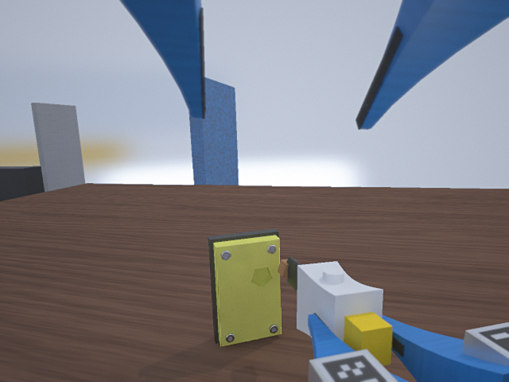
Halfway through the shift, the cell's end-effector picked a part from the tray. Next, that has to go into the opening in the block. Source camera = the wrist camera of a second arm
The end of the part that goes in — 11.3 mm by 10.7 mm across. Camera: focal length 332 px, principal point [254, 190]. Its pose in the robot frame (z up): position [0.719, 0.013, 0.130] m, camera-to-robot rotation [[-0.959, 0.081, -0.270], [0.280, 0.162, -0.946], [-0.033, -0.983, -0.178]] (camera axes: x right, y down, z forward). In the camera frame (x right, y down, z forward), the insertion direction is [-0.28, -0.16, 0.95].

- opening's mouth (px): [261, 277]
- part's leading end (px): [286, 267]
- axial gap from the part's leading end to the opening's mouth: 7.1 mm
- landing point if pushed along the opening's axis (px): [281, 262]
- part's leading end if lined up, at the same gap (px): [265, 282]
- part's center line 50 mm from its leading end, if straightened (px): [328, 310]

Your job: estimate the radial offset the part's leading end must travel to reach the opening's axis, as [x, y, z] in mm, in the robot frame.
[12.8, 0.0, -7.2]

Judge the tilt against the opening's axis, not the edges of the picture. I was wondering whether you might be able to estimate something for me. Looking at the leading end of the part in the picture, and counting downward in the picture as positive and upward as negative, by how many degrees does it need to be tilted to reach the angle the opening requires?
-2.8°

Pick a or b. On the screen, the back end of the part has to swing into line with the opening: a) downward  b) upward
a

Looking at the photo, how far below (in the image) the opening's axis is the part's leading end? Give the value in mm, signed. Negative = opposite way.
-7.6

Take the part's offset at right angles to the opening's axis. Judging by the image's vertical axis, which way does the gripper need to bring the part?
Down

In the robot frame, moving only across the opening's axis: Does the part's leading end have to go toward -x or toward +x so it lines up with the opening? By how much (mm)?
+x, 12.8 mm

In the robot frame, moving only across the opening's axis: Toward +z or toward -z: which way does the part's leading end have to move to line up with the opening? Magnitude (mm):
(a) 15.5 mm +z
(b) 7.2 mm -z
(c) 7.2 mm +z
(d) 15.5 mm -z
b

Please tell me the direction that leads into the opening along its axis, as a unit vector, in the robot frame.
[0.00, -1.00, 0.00]

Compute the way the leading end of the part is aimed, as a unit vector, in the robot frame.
[0.00, -1.00, -0.05]
